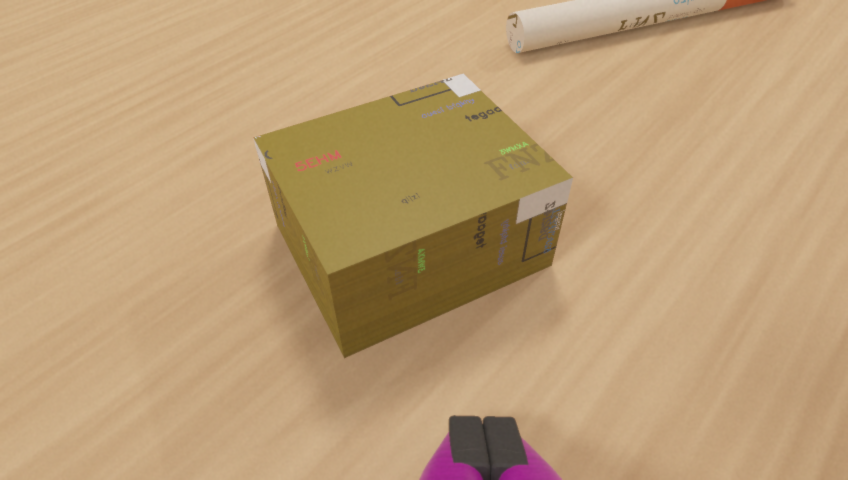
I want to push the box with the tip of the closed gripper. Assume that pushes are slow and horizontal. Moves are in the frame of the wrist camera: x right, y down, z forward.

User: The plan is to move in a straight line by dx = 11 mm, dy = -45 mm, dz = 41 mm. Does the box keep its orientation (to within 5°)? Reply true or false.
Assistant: false

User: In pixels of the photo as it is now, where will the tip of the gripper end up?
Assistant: (505, 232)

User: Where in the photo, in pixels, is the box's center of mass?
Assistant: (408, 204)

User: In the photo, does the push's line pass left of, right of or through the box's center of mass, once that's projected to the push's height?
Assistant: Right of it

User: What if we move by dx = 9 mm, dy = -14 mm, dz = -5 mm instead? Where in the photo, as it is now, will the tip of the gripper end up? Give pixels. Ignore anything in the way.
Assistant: (529, 384)
